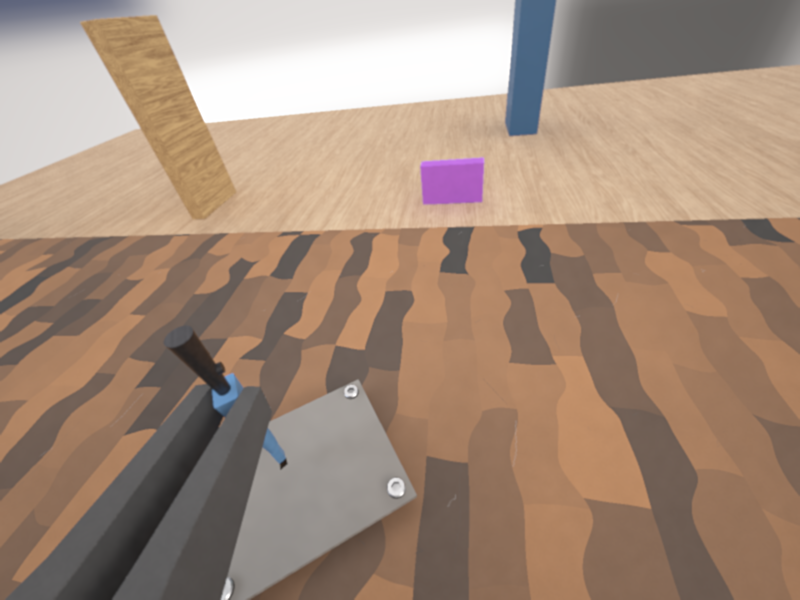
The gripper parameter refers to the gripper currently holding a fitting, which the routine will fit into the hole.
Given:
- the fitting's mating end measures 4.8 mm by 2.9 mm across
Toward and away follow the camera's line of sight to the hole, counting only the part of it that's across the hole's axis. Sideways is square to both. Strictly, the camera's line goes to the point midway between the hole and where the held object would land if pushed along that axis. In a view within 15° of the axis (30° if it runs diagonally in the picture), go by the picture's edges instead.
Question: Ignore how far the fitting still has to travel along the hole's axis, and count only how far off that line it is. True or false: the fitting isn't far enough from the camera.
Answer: True

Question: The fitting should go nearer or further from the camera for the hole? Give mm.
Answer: Further, 2.3 mm.

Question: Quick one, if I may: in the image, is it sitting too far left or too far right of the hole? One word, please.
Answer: right
